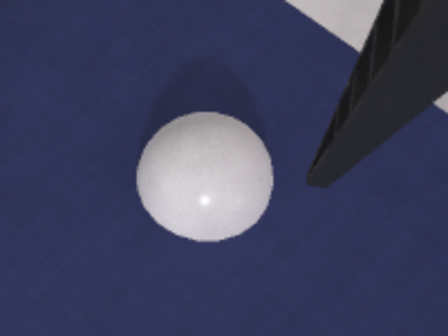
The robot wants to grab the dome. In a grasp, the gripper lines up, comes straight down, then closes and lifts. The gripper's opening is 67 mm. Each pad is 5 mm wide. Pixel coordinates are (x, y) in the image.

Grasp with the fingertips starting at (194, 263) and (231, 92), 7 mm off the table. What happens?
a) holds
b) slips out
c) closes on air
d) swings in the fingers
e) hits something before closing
a
